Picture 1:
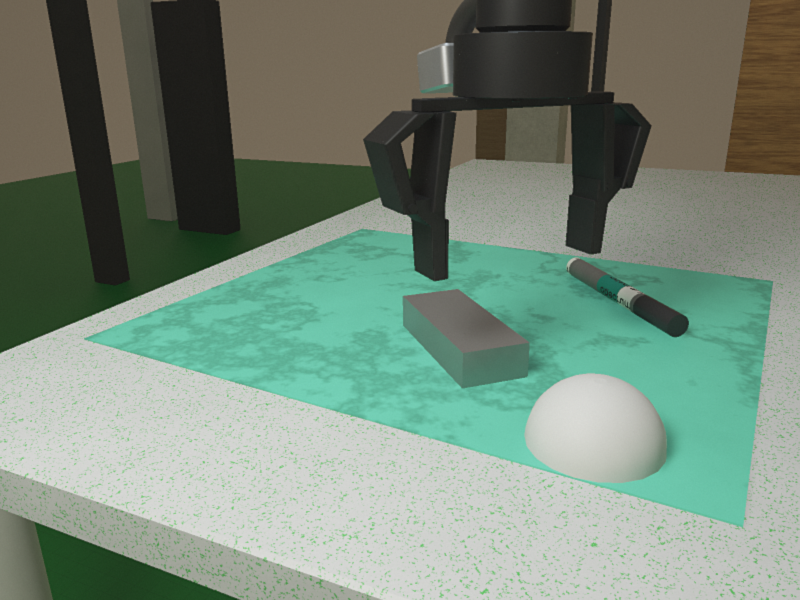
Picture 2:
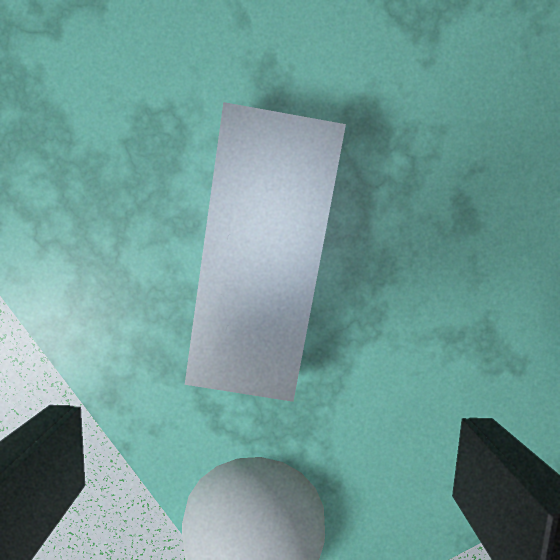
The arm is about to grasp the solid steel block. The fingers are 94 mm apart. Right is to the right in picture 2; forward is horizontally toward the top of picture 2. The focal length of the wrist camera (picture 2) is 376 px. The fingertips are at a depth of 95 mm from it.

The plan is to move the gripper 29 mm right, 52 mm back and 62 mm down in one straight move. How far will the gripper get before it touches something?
About 76 mm

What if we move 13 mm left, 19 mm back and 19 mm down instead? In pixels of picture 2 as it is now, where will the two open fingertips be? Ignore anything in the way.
(78, 467) and (382, 476)

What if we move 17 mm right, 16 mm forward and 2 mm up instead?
(145, 389) and (533, 401)

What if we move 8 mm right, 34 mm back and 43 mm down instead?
(170, 460) and (416, 467)

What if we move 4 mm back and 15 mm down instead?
(111, 427) and (432, 437)

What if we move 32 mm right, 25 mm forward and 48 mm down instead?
(232, 305) and (487, 313)
